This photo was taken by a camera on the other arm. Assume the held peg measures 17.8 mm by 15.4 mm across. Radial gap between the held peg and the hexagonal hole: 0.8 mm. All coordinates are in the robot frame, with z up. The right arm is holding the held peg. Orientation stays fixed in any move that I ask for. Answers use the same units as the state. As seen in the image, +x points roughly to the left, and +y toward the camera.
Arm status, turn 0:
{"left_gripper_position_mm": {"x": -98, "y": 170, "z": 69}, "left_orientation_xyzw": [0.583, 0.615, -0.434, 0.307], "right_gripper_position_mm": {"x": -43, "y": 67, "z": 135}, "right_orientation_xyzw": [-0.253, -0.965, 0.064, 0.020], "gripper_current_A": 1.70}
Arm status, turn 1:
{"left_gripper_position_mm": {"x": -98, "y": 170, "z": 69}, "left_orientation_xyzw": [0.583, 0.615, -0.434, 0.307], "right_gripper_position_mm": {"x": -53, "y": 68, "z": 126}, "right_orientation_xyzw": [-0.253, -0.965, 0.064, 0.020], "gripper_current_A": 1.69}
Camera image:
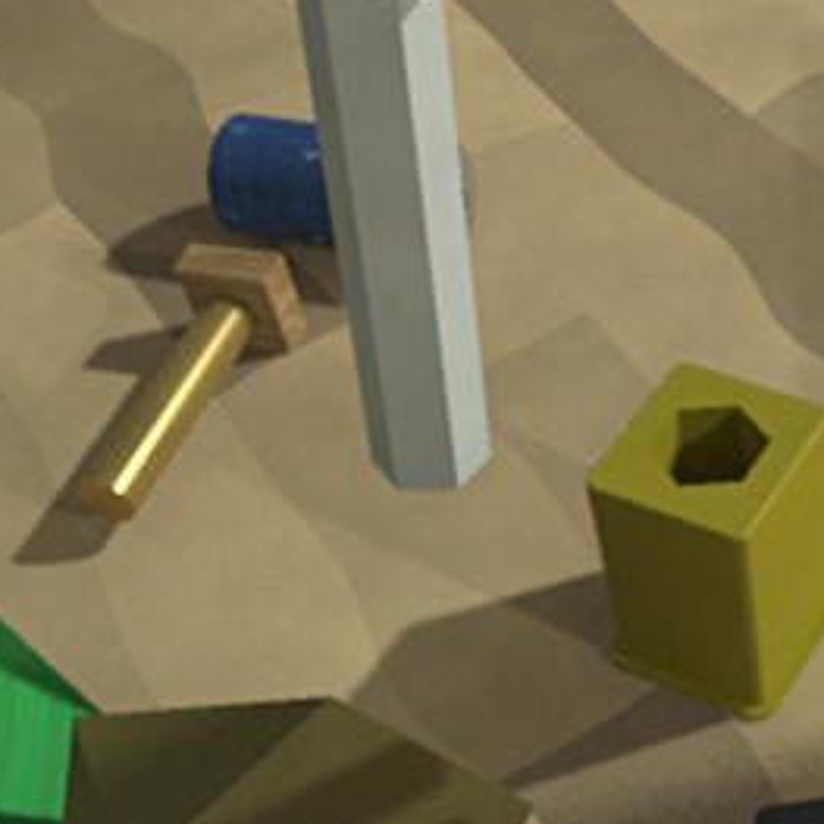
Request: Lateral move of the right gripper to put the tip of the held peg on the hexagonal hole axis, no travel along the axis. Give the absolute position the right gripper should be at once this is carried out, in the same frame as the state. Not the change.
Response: {"x": -96, "y": 67, "z": 126}
